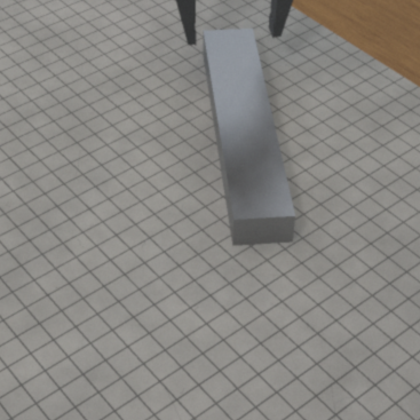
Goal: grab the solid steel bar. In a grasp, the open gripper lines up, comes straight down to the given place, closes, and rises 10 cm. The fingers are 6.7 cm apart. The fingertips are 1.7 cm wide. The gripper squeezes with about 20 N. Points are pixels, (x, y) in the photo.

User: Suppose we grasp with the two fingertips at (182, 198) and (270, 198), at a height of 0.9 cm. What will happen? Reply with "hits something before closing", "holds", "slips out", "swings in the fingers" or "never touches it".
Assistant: hits something before closing
